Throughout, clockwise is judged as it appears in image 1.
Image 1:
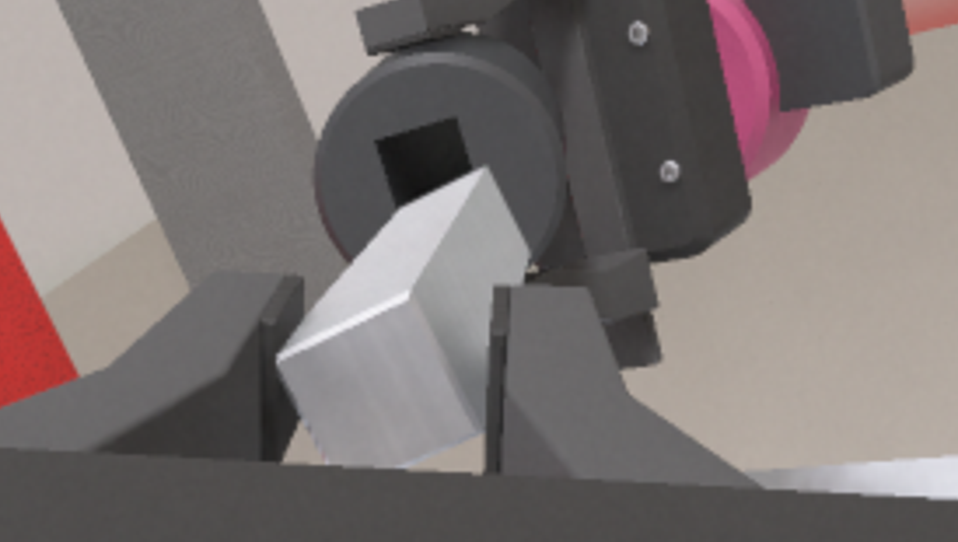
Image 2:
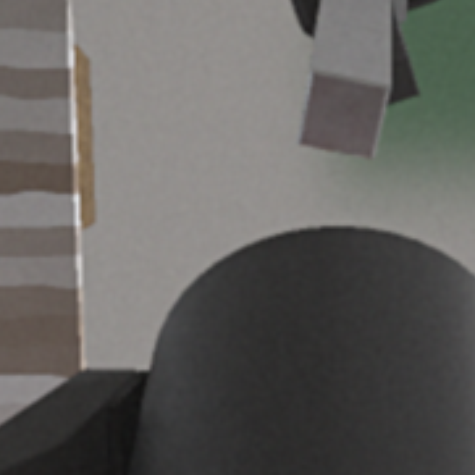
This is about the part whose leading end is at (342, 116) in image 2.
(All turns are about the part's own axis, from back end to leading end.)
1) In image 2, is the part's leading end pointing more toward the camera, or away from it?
toward
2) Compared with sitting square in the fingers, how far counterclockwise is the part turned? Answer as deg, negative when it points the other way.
28.9
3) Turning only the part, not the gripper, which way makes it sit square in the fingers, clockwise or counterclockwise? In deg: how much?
clockwise, 28.9°
